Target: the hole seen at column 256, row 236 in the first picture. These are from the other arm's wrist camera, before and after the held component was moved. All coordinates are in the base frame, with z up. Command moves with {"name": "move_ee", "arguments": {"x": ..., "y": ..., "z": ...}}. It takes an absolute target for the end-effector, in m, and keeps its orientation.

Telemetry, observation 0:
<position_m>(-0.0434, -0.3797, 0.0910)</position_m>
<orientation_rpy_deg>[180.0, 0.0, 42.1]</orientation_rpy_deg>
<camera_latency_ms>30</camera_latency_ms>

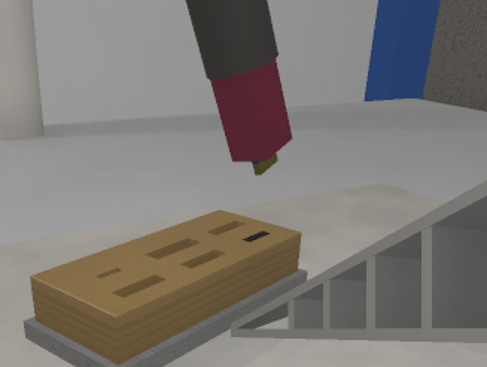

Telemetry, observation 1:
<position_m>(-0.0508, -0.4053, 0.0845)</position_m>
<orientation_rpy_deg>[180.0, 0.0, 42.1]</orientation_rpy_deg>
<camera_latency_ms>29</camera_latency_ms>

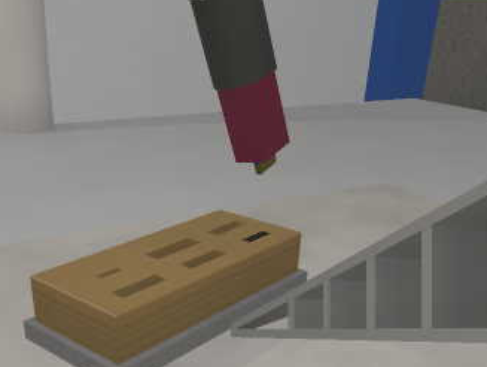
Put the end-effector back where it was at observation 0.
{"name": "move_ee", "arguments": {"x": -0.0434, "y": -0.3797, "z": 0.0910}}
